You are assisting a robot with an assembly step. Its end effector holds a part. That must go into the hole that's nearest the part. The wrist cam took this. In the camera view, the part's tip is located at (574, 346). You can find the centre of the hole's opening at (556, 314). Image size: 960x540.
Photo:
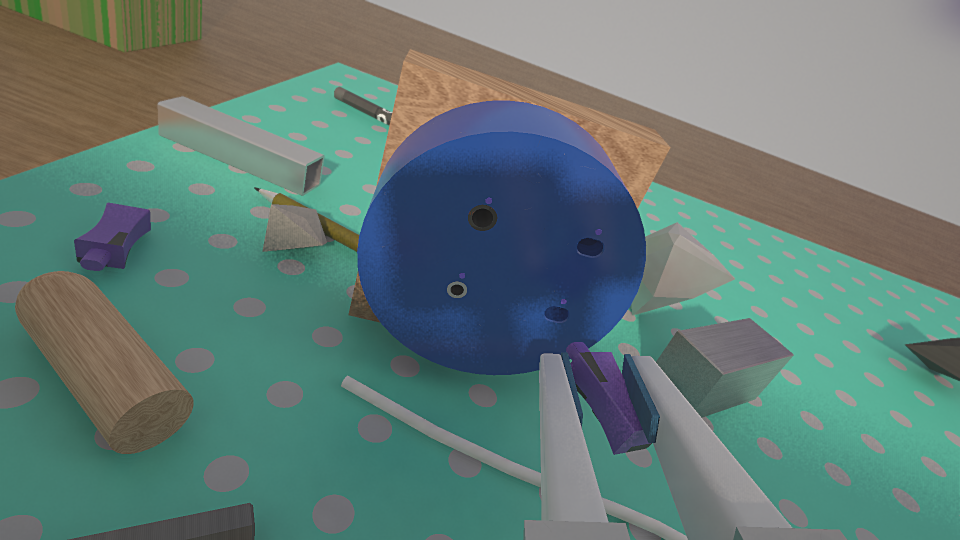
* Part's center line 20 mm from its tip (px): (609, 395)
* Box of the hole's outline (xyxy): [544, 307, 568, 322]
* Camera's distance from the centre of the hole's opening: 18.5 cm
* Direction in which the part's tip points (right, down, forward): [-0.41, -0.65, 0.64]
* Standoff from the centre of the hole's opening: 16 mm
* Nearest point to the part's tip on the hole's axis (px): (563, 346)
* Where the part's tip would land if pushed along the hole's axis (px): (567, 315)
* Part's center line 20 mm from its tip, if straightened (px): (585, 392)
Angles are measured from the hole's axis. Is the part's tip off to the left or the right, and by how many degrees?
The left, 20°
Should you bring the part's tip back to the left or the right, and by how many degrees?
The right, 20°
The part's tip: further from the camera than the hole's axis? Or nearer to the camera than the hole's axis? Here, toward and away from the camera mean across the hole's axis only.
Further
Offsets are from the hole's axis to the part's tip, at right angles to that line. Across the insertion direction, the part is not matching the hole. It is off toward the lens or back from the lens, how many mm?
Back from the lens, 1 mm.
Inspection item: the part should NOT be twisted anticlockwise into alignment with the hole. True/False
False
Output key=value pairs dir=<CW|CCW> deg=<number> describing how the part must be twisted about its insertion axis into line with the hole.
dir=CCW deg=9
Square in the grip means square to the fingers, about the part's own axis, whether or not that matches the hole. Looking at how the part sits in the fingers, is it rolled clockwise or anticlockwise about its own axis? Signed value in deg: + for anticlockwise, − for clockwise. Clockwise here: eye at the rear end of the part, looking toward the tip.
-29
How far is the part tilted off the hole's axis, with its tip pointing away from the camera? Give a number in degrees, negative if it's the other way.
-17
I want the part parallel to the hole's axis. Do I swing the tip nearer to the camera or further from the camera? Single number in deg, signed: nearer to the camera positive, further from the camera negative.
-17
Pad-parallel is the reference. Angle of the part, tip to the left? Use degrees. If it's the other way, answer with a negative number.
+26
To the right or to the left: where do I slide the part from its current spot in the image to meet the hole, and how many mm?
To the left, 4 mm
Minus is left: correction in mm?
-4 mm
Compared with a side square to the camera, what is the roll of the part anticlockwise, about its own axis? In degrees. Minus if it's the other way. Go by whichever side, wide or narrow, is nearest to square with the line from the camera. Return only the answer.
+34
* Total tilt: 26°
